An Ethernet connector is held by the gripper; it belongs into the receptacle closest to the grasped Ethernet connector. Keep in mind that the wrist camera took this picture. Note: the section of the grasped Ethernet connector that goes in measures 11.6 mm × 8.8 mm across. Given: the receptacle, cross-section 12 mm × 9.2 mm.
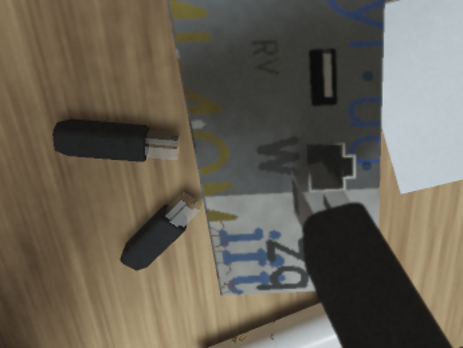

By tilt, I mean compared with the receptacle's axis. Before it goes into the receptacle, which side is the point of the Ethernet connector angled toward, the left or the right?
It's angled toward the left.
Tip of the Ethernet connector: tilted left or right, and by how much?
Left by 18.0°
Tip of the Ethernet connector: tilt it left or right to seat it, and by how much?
Right by 18.0°
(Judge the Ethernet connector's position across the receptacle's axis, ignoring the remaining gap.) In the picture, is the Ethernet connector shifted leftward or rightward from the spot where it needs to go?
It's shifted leftward.
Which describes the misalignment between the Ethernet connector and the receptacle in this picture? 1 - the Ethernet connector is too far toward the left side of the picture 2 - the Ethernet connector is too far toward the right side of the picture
1
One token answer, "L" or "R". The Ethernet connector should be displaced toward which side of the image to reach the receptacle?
R
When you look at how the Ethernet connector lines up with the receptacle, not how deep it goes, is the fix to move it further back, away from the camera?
No
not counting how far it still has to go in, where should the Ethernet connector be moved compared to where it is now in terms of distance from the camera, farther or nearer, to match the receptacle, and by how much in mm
nearer, 0.7 mm
